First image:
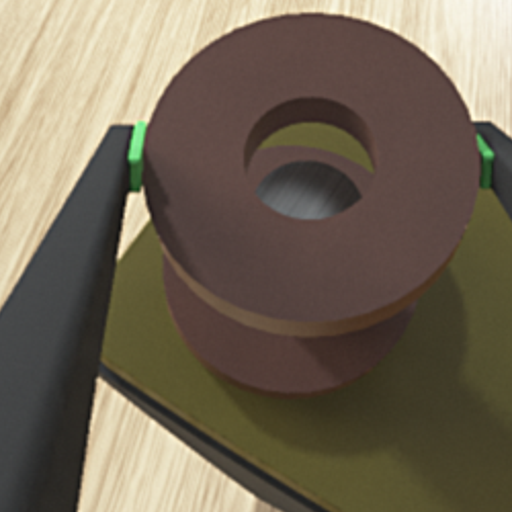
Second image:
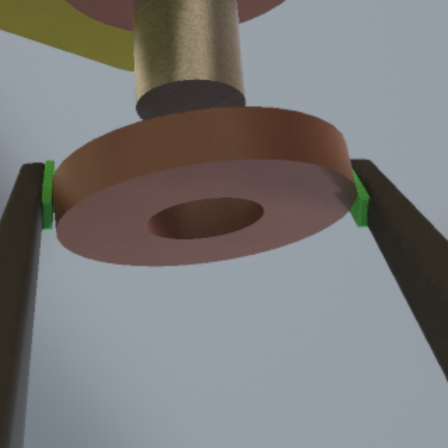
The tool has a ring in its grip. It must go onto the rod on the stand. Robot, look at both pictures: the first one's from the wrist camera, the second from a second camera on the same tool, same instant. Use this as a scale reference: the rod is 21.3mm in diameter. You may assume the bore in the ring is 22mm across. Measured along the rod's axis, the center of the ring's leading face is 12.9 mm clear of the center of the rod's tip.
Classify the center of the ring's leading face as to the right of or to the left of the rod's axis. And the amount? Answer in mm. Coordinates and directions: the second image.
0.5 mm right
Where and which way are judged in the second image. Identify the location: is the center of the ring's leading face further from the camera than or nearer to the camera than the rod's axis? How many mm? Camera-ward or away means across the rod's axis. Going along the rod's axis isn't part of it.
1.9 mm further
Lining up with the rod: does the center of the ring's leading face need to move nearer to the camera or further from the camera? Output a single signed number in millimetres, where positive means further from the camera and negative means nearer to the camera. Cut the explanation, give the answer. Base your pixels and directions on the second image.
-1.9
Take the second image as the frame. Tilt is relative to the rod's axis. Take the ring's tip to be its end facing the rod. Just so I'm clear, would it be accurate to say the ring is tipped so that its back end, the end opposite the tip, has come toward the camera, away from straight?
No
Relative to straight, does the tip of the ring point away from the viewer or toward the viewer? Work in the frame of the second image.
toward
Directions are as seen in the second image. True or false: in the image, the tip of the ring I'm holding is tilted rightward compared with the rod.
False
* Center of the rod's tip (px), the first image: (308, 214)
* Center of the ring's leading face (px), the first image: (310, 179)
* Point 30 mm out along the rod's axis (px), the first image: (325, 151)
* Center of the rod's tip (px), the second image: (190, 106)
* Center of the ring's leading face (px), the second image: (197, 170)
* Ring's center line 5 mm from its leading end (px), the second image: (201, 195)
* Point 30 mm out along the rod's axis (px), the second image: (199, 252)
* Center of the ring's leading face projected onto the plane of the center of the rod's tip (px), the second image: (193, 110)
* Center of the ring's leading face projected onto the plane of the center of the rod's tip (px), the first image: (303, 204)
